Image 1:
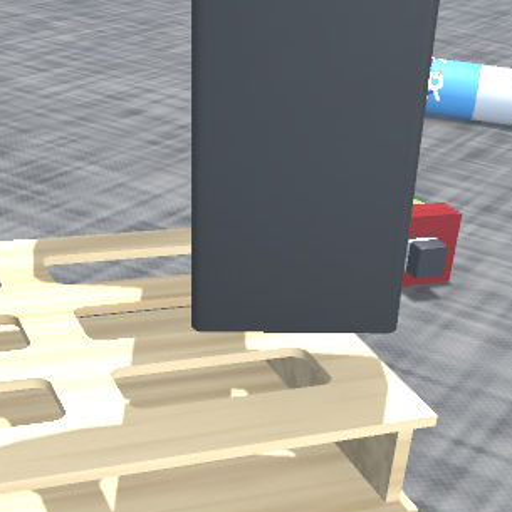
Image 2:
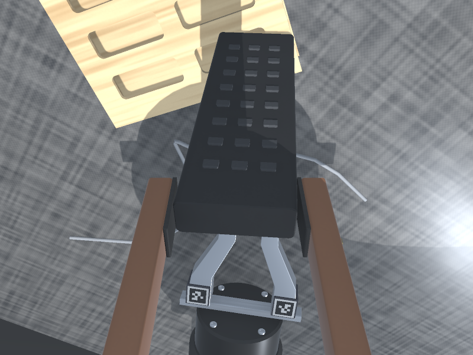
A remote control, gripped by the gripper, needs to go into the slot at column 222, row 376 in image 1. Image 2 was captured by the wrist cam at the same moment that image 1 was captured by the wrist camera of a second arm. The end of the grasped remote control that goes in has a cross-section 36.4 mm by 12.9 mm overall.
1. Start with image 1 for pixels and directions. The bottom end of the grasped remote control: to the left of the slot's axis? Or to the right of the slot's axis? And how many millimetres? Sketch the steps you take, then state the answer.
Tip at (292, 315), slot at (222, 376)
Gap along the axis ≈ 9.2 mm
Pushed straight in, it lands at (287, 360)
Its miss has a component of 63.0 px to the right
Scale that way ≈ 5.52 px/mm
Offset = 63.0 / 5.52 = 11.4 mm
So: 11.4 mm right
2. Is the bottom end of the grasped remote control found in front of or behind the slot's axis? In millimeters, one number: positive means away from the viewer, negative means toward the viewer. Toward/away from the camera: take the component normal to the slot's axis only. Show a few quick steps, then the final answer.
Image 1: tip at (292, 315), slot at (222, 376)
Image 2: tip at (256, 45), slot at (232, 51)
Let g be the gap along the axis, d the offset away from image 1's camera, and s the offset to the right in image 1
s ≈ 11.4 mm
In image 1 it looks 11.8 mm out along the axis: 0.88 g + 0.48 d - 0.02 s = 11.8
In image 2 it looks -4.1 mm out along the axis: 0.39 g - 0.92 d - 0.01 s = -4.1
Solving: g = 9.2 mm, d = 8.2 mm
So: 8.2
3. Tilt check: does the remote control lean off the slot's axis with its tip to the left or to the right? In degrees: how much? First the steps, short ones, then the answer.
Tip at (292, 315)
30 mm back along its center line: (302, 153)
If it were straight, that would be at (311, 151)
The difference has a component of 8.1 px to the left
At about 6.11 px/mm, that's 8.1 / 6.11 = 1.3 mm
Its tail end leans asin(1.3 / 30) = 2° that way, so its tip points to the right
So: 2° right
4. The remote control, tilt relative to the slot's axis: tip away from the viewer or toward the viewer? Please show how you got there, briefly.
If it were straight, the remote control would be seen about 65° from end-on
It's seen about 61° from end-on
Its tail end leans 65 - 61 = 4° toward the viewer, so its tip points away from the viewer
So: Away
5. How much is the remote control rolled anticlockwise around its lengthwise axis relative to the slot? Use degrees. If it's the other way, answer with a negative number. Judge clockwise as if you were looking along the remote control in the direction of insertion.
-20
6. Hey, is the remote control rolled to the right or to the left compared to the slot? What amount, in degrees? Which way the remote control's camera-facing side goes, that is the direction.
20° left
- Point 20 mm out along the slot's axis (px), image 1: (230, 271)
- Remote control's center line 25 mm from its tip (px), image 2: (253, 69)
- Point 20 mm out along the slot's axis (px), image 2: (230, 67)
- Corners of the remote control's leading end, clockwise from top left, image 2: (218, 31), (294, 33), (292, 58), (219, 56)
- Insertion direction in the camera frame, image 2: [0.04, -0.62, 0.78]
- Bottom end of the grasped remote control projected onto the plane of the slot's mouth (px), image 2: (256, 38)
